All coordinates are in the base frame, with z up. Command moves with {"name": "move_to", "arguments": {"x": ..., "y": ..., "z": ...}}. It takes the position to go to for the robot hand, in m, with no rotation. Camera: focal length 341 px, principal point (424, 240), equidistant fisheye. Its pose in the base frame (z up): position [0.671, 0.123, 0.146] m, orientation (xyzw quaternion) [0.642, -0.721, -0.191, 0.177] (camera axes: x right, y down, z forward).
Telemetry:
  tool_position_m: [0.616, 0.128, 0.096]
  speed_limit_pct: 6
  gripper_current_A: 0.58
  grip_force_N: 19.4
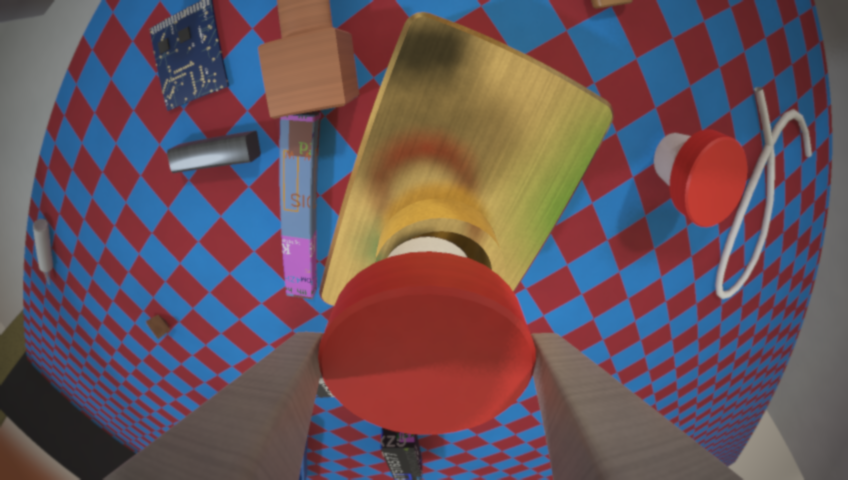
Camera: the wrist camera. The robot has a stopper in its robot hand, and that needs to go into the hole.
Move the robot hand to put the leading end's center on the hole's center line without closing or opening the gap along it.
{"name": "move_to", "arguments": {"x": 0.613, "y": 0.124, "z": 0.096}}
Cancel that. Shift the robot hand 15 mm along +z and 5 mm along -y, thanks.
{"name": "move_to", "arguments": {"x": 0.616, "y": 0.123, "z": 0.111}}
